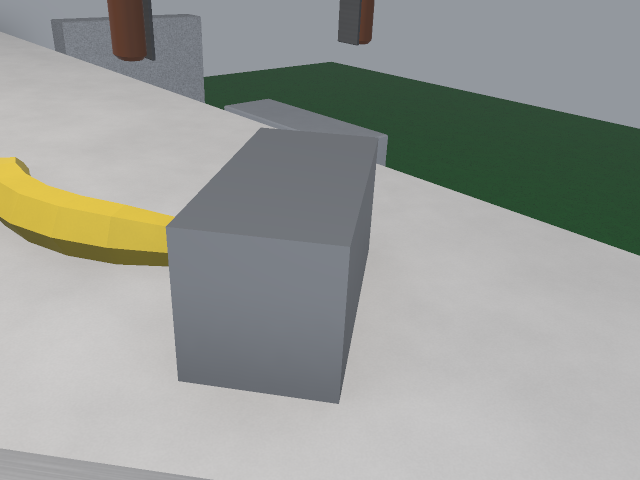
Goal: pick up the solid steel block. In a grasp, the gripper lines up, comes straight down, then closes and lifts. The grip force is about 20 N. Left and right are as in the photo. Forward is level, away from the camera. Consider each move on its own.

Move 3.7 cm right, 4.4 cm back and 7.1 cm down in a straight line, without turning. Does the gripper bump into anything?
Yes.

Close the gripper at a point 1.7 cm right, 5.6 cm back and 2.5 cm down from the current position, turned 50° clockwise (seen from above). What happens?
The fingers miss it, and close on air.
